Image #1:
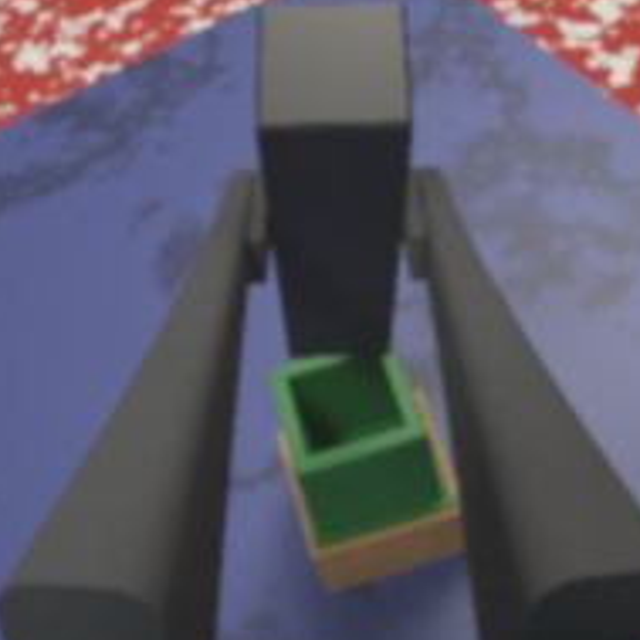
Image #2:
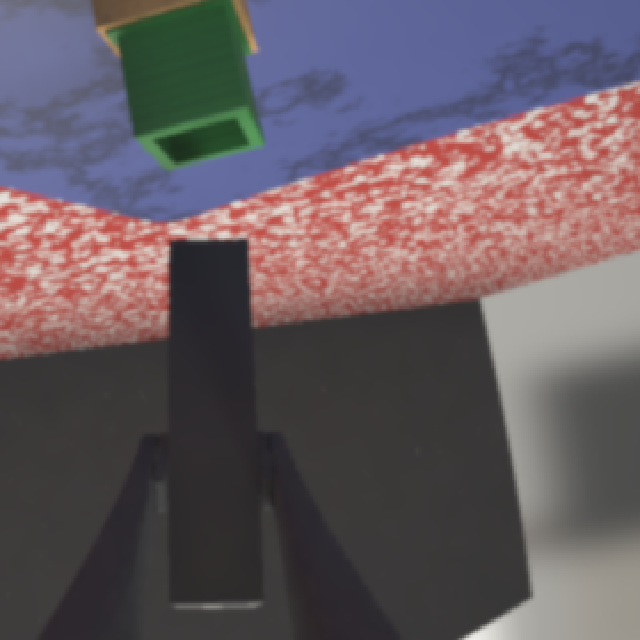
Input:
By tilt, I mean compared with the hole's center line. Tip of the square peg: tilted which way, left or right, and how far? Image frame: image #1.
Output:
5° to the left
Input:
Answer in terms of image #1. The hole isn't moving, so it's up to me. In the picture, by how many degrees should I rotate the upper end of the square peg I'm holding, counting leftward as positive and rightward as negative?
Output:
5°
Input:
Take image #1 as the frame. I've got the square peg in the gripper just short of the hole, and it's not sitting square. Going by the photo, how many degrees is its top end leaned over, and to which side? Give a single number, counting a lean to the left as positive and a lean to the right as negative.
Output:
-5°
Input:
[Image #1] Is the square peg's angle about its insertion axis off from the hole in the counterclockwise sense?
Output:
No.
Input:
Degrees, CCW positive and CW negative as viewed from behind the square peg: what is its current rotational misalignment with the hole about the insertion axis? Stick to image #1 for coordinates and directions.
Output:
-14°
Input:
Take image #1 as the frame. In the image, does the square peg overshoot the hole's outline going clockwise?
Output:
Yes.
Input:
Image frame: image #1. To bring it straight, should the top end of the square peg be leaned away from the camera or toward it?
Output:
Lean it 18 degrees away from the camera.
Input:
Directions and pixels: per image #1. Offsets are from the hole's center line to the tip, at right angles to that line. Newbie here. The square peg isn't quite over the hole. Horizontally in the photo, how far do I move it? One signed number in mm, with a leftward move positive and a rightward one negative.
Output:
+3.9 mm
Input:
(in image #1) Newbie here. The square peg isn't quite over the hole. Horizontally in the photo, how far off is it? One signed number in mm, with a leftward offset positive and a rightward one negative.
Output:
-3.9 mm
